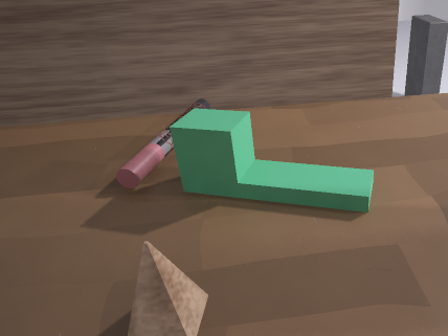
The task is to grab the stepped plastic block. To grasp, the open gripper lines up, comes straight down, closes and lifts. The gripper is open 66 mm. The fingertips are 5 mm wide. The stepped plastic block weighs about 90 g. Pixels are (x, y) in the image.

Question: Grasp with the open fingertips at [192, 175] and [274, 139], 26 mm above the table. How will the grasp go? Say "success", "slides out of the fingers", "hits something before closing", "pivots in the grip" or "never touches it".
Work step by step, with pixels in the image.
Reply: Way in: clear.
The fingers overlap it by 23 mm from their tips.
They meet a corner or a slope.
That's too steep for friction to hold.
Answer: slides out of the fingers
